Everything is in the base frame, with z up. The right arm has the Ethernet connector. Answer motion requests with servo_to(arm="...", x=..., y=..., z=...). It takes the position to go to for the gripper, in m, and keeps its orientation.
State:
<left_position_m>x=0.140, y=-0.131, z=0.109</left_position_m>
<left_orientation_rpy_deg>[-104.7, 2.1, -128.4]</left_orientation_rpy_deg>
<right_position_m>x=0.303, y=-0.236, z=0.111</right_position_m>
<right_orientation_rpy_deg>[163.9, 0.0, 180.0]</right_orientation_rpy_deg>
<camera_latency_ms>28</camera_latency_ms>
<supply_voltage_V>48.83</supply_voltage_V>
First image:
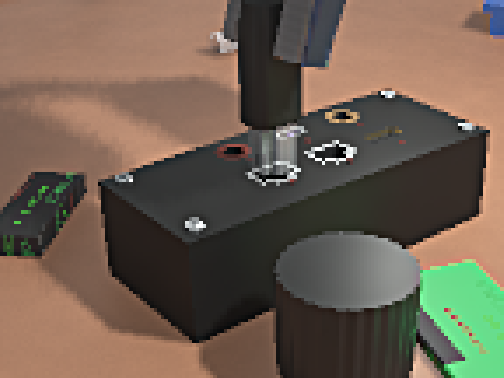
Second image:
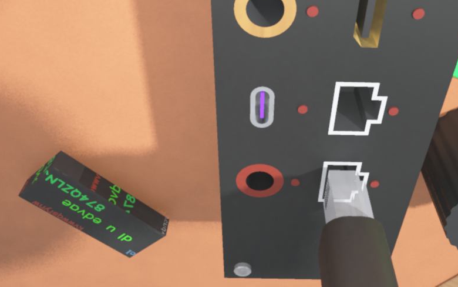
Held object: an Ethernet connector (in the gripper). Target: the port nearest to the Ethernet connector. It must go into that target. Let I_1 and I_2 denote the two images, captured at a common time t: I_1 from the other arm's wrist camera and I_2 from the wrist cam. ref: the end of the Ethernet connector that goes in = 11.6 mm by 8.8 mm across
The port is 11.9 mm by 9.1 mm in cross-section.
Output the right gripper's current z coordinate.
0.111
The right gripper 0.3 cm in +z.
servo_to(arm="right", x=0.303, y=-0.236, z=0.114)
